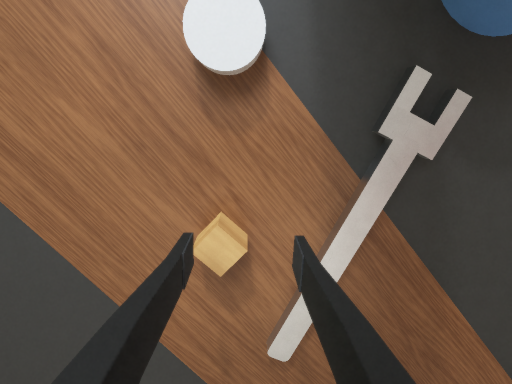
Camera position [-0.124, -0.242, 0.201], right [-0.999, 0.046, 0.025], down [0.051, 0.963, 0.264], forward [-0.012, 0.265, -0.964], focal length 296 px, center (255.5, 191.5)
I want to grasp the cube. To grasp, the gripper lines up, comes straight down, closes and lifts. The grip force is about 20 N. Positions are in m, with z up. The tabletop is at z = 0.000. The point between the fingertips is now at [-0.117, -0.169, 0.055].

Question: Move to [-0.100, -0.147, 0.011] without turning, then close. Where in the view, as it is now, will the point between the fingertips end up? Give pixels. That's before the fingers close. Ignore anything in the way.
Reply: [222, 251]

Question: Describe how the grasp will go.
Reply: It's held firmly, and lifts cleanly.
